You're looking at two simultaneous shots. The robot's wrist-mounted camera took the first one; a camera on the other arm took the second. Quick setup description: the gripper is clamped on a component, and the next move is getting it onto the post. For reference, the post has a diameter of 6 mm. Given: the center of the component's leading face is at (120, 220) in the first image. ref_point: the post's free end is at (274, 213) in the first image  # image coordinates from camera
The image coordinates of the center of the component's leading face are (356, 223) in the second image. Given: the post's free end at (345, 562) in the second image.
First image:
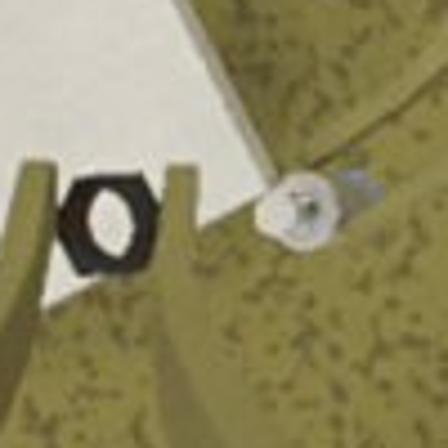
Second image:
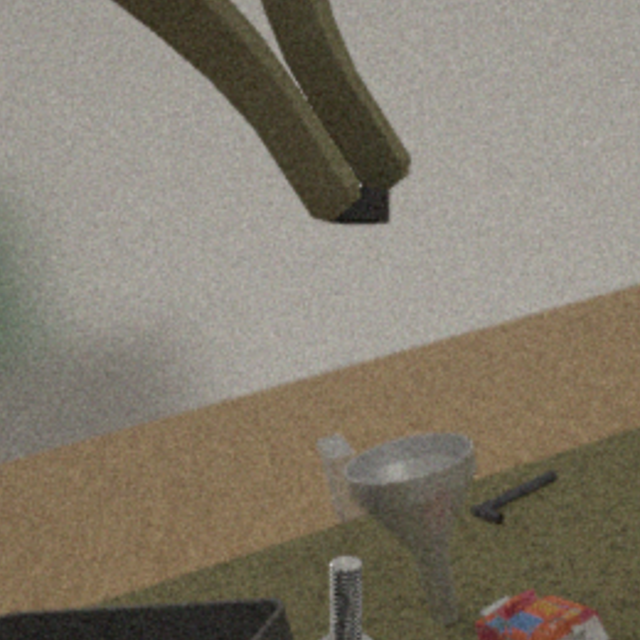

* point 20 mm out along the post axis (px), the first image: (236, 218)
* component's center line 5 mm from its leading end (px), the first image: (100, 226)
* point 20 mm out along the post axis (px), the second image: (345, 456)
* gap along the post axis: 59.7 mm
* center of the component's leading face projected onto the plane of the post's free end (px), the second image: (355, 561)
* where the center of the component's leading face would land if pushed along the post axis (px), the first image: (263, 206)
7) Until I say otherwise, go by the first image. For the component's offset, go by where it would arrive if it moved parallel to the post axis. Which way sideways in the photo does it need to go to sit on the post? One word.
right
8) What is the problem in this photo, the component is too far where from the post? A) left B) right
A
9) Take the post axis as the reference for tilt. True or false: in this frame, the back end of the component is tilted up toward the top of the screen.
False
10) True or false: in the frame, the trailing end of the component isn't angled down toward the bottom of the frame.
False
